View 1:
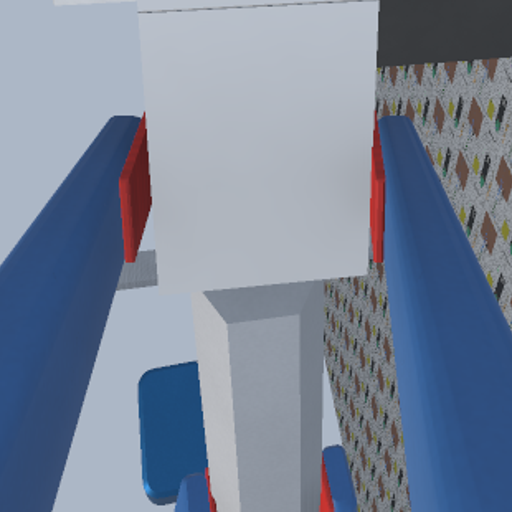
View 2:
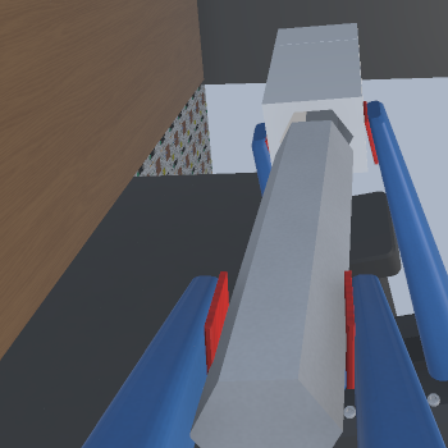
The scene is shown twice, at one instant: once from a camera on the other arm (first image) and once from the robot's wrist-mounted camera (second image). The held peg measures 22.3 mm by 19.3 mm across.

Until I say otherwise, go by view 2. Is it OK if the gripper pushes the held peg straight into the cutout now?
Not yet. Swing the held peg's tail end 3 degrees to the right and 8 degrees further from the camera, pivoting on its leading end. Shift the held peg 2.2 mm further from the camera. Then slide it straight in.
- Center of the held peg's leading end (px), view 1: (257, 265)
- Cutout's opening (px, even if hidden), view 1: (257, 220)
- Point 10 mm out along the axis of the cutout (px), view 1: (258, 270)
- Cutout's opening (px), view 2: (316, 139)
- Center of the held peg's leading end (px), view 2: (314, 152)
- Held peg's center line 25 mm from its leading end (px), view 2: (307, 193)
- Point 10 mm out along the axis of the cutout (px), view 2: (315, 157)
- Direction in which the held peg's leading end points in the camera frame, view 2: [0.03, -0.35, 0.93]
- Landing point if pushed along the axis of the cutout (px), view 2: (315, 132)
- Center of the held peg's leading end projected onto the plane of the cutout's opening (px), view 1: (256, 210)
